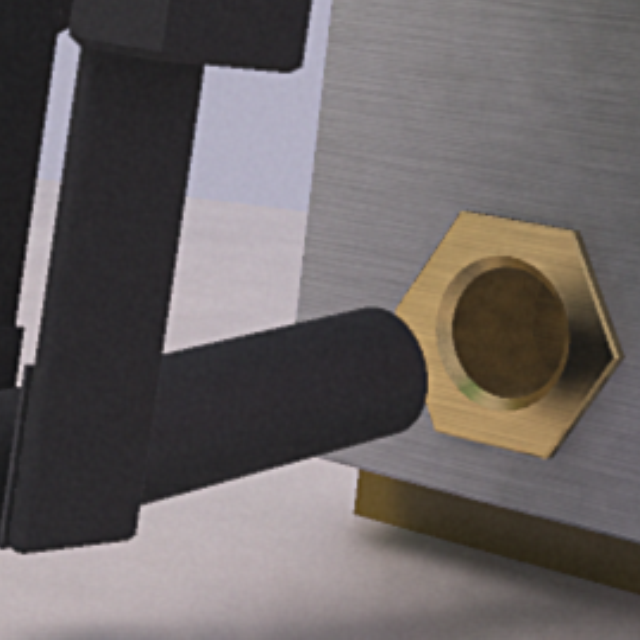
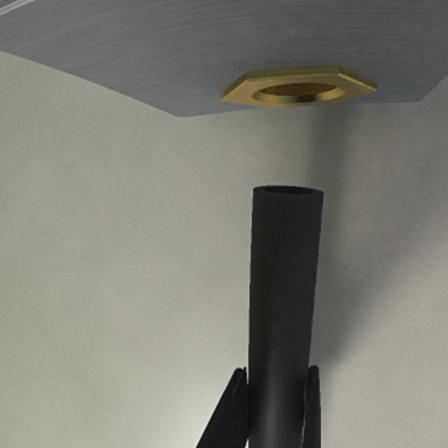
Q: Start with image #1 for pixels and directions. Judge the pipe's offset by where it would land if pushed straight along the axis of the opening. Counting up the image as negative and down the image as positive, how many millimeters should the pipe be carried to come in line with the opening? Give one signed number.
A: -3.4 mm
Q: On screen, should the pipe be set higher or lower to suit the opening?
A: higher
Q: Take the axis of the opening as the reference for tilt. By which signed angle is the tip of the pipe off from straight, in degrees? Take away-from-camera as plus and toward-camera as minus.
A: -9.6°
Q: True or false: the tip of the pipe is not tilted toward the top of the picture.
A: False
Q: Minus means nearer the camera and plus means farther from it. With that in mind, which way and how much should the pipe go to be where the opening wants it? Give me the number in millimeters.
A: -4.9 mm
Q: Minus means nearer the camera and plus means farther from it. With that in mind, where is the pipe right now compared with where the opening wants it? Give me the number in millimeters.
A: +4.9 mm
